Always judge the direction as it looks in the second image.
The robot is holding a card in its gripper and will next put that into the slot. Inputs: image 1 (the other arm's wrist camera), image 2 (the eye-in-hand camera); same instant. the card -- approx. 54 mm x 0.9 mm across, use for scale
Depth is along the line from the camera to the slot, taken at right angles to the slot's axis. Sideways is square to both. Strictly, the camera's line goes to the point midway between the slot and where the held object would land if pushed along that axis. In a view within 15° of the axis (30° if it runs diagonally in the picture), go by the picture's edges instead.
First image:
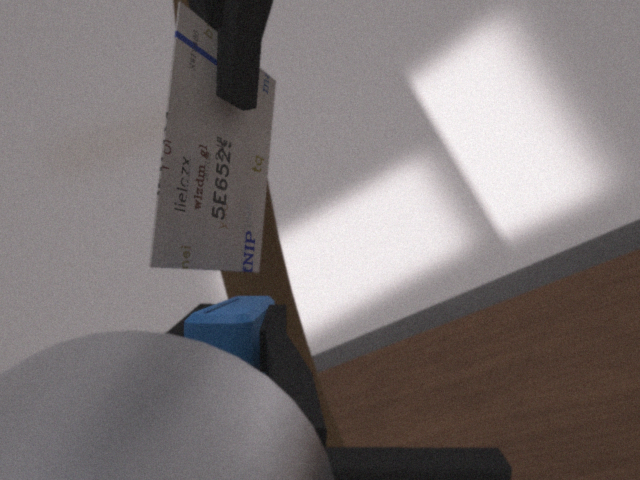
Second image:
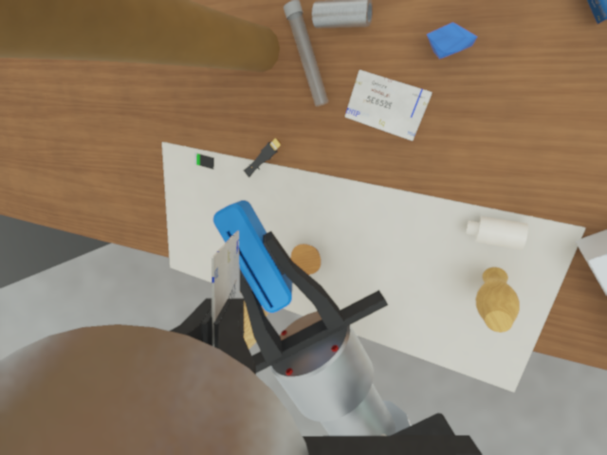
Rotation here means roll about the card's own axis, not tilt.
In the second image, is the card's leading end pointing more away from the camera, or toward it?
Away
